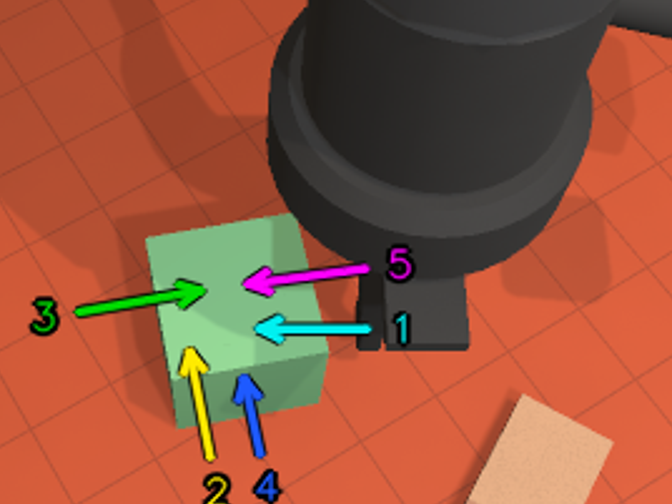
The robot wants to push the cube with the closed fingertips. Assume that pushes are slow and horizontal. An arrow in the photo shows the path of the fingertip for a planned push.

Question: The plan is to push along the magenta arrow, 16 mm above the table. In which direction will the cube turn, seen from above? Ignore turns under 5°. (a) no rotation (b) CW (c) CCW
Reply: c
